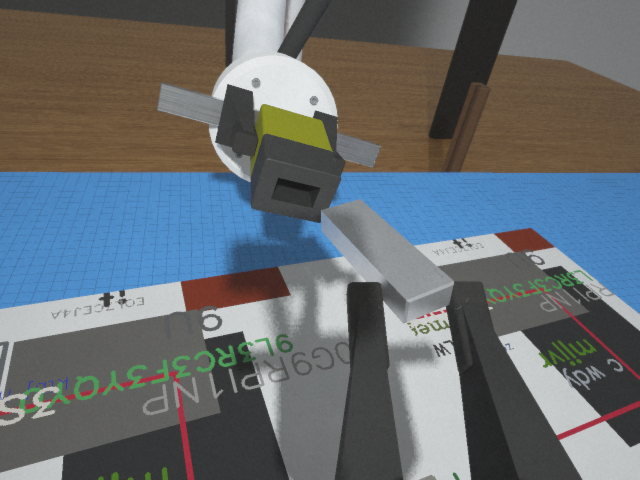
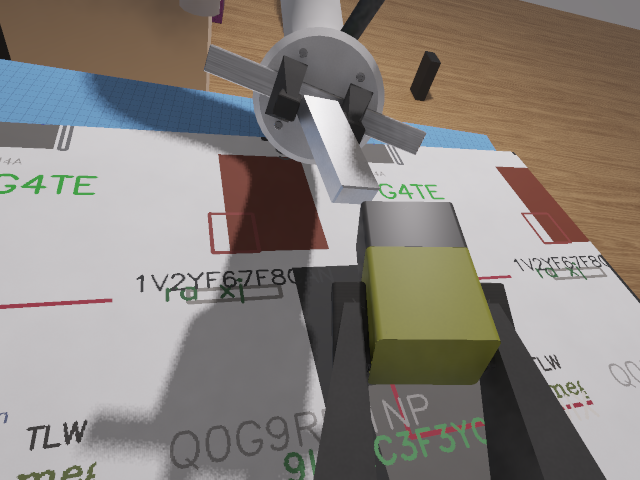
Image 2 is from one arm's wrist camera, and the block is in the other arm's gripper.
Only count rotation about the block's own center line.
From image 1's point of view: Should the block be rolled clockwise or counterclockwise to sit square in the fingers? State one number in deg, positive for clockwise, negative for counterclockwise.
2

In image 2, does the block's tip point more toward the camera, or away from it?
toward
